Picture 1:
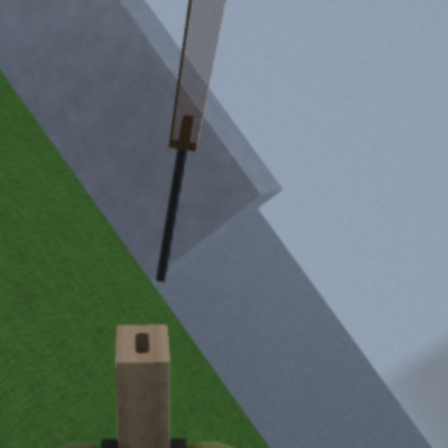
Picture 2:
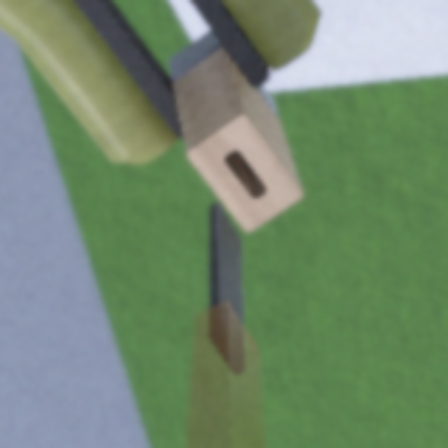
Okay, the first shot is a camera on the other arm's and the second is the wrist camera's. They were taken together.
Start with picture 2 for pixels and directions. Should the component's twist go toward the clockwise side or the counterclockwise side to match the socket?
counterclockwise
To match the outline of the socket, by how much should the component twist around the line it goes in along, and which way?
Anticlockwise, 7°.
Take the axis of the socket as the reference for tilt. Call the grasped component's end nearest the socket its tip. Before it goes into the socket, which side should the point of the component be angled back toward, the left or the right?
It should be angled back toward the left.
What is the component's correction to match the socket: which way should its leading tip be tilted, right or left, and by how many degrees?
Left, 7 degrees
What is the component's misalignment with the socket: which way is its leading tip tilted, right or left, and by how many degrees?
Right, 7 degrees
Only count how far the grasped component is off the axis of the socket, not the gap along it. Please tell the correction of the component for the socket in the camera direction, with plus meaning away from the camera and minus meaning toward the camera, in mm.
+1 mm
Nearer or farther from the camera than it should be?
nearer
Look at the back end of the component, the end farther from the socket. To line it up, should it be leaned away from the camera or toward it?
Toward it
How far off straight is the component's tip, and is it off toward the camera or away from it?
7°, toward the camera
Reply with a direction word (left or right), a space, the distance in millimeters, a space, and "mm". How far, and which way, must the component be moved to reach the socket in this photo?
right 3 mm
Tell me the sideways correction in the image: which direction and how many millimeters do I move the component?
Right, 3 mm
